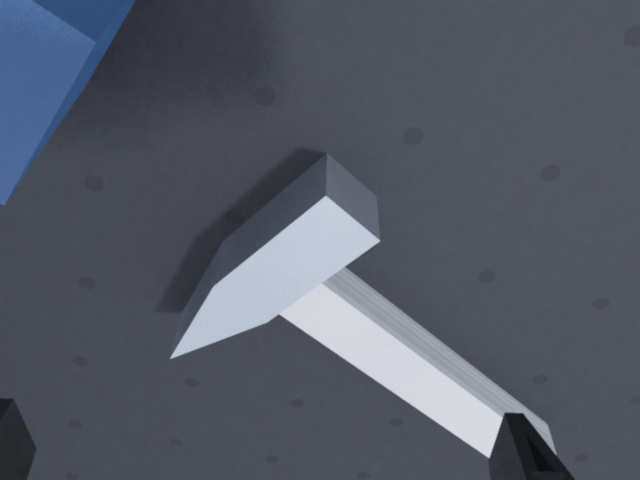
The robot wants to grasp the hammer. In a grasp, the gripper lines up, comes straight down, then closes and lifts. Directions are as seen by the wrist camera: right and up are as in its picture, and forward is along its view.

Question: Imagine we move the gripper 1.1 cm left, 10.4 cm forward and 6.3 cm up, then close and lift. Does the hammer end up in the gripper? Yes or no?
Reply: No

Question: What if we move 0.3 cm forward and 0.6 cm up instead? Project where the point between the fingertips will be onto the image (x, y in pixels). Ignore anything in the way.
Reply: [262, 394]
